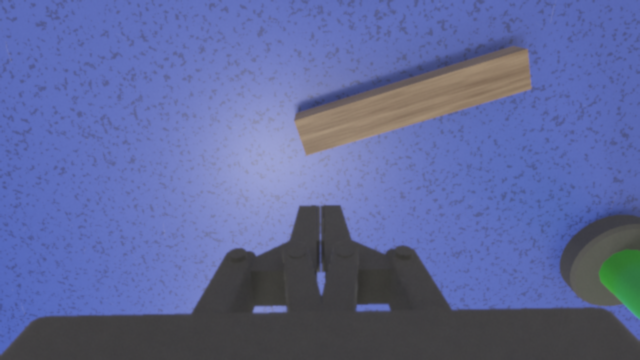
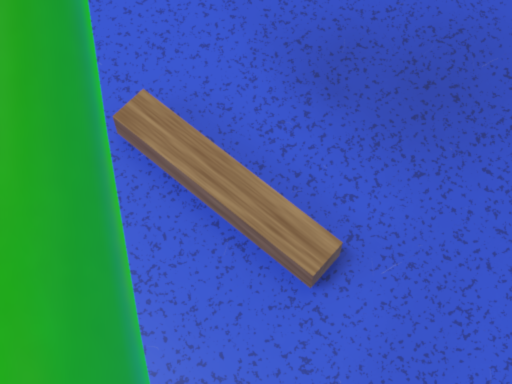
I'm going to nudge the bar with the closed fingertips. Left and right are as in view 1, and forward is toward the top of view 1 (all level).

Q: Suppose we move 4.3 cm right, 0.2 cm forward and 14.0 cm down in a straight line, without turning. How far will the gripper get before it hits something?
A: All the way
